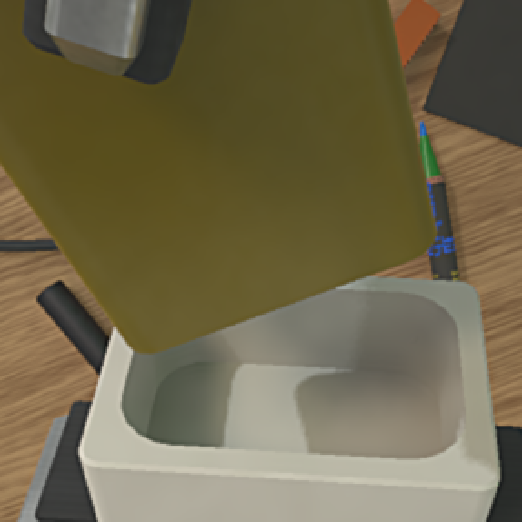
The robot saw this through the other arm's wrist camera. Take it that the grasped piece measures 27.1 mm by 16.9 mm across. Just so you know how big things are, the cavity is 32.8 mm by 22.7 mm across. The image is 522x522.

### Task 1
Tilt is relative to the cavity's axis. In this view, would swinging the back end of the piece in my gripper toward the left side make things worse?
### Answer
Yes
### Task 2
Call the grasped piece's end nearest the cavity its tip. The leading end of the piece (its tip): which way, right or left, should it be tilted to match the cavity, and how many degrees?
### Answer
Left, 17°
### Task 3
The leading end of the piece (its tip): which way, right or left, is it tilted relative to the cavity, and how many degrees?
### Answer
Right, 17°
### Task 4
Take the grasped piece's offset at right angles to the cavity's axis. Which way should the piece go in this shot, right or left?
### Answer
It should go right.
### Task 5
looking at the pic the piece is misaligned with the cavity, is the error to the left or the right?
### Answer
to the left
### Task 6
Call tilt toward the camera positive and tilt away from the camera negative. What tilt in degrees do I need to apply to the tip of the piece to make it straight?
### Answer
+5°
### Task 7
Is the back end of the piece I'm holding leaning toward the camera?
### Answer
Yes.
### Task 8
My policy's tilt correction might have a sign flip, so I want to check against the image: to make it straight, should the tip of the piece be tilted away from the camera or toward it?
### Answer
The tip should be tilted toward the camera.
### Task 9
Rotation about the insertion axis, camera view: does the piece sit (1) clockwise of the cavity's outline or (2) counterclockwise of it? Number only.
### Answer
2
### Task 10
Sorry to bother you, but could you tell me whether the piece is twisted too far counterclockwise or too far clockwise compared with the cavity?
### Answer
Counterclockwise
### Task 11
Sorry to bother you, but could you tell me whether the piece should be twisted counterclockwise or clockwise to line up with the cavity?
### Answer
Clockwise
